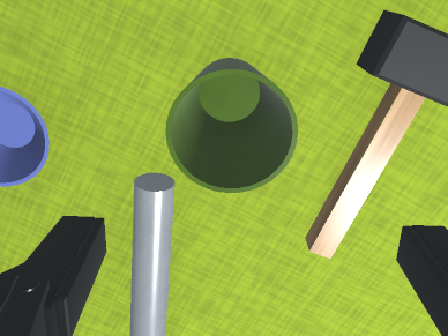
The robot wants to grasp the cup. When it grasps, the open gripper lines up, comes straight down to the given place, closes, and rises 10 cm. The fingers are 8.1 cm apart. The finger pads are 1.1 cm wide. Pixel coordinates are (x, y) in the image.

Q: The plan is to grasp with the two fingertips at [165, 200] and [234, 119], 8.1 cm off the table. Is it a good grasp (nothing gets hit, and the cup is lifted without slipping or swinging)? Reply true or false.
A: true
